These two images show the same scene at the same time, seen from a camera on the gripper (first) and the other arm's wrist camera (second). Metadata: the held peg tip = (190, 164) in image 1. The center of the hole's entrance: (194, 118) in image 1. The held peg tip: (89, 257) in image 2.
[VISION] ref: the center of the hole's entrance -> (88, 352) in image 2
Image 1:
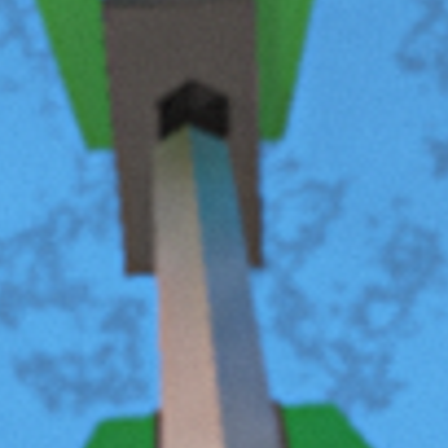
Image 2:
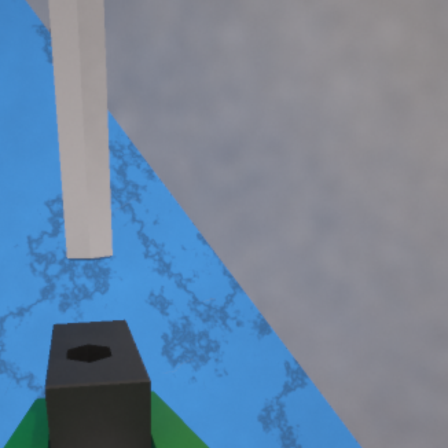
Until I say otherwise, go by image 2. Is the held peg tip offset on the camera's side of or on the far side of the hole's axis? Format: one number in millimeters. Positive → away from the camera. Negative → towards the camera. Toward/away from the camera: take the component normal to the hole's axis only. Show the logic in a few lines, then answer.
Image 2: tip at (89, 257), hole at (88, 352)
Image 1: tip at (190, 164), hole at (194, 118)
Let g be the gap along the axis, d the offset away from image 2's camera, and s the offset to the right in image 2
s ≈ 1.4 mm
In image 2 it looks 21.6 mm out along the axis: 0.93 g + 0.37 d = 21.6
In image 1 it looks 6.2 mm out along the axis: 0.31 g + 0.95 d - 0.09 s = 6.2
Solving: g = 23.6 mm, d = -1.1 mm
So: -1.1
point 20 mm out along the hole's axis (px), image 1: (199, 163)
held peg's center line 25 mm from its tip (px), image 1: (198, 241)
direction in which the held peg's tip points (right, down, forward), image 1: [-0.10, -0.45, 0.89]
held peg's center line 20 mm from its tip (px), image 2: (84, 160)
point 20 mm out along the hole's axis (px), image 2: (84, 273)
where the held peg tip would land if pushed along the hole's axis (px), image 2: (94, 354)
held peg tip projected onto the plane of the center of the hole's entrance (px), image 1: (184, 111)
